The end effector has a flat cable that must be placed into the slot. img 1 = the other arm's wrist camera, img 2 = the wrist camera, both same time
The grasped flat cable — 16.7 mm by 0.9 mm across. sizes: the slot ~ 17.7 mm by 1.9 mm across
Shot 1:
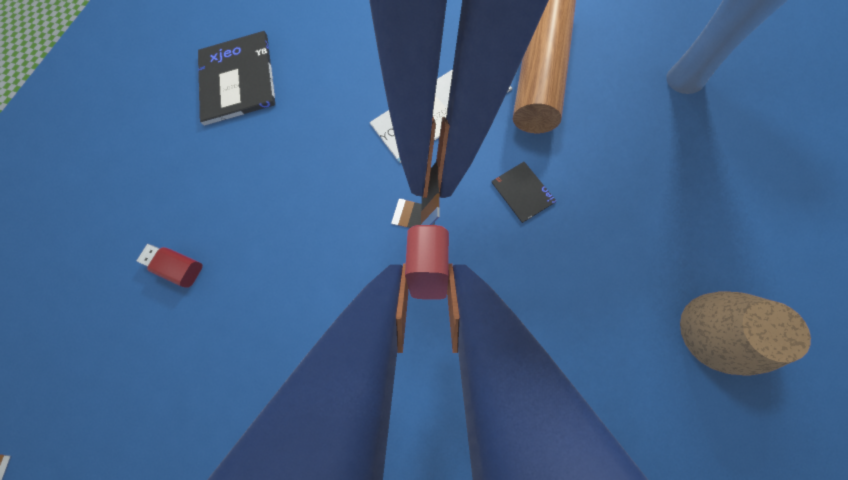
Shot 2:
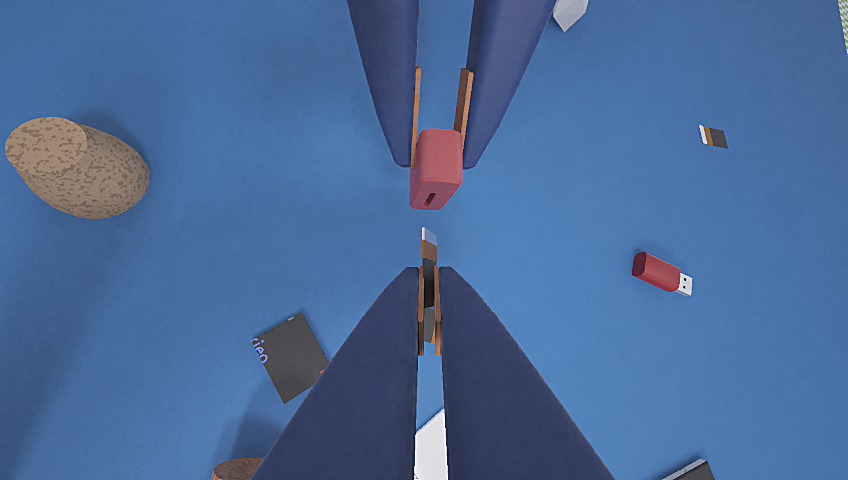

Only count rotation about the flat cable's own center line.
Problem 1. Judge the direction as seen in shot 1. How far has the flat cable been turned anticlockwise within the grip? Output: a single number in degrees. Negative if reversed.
-15

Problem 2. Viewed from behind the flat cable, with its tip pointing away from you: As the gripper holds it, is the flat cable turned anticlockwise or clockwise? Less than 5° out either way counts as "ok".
anticlockwise

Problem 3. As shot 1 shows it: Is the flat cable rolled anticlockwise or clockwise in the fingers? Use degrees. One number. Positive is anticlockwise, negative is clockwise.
-15

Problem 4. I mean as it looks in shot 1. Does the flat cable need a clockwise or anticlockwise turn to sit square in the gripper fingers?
anticlockwise
